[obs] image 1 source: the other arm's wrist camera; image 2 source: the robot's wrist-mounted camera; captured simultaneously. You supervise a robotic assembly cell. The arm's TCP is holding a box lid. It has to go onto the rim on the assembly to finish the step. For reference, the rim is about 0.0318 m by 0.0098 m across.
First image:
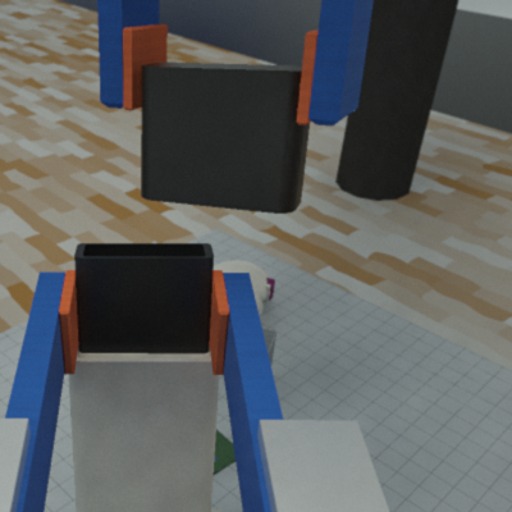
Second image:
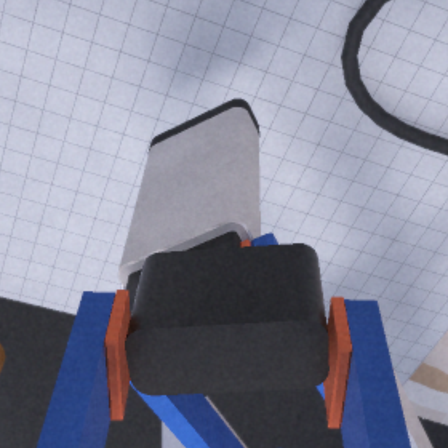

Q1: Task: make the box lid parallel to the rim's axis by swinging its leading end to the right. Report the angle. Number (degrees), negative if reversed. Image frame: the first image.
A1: 0
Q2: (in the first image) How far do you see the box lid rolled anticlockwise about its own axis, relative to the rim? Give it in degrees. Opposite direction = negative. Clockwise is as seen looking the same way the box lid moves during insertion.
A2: -21
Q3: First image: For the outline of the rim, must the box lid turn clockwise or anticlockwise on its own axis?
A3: Anticlockwise
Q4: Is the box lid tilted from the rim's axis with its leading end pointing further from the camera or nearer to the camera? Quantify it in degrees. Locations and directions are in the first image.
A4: 1° nearer
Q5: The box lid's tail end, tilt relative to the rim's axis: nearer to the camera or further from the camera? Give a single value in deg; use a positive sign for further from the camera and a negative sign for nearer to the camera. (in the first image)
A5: 1
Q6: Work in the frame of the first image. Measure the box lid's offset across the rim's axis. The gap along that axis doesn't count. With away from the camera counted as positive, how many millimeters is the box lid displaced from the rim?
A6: 11 mm
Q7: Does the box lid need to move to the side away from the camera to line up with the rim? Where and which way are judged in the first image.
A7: No
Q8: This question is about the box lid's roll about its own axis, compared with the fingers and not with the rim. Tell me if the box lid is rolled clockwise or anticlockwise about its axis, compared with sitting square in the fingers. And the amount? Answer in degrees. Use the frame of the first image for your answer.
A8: 6° anticlockwise
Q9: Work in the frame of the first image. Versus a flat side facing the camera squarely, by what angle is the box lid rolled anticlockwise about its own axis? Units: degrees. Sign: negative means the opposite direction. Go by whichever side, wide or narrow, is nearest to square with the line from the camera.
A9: -14
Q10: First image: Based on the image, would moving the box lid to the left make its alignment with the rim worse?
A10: No
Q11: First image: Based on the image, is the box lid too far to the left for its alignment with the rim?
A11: No
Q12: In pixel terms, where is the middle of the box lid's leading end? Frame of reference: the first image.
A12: (219, 199)
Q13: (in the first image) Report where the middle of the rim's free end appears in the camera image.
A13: (144, 250)
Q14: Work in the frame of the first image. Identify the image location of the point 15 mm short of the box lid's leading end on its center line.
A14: (223, 135)
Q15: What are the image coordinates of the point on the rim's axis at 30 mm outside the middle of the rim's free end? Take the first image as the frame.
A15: (144, 116)
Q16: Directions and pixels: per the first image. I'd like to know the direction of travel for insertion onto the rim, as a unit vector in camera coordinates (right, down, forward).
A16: [0.01, 0.90, 0.45]
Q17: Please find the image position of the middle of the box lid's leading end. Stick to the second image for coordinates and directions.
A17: (231, 278)
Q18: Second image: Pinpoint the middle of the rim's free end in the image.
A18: (181, 320)
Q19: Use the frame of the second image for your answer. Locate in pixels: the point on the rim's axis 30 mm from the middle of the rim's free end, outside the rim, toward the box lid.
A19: (171, 402)
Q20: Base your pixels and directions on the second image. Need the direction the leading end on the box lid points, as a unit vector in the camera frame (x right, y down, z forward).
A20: [0.05, -0.57, 0.82]
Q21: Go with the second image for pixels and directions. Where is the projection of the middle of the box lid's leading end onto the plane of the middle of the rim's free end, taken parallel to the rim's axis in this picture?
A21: (231, 257)
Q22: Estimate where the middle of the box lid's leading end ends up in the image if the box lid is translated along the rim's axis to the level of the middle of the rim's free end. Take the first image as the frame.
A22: (217, 235)
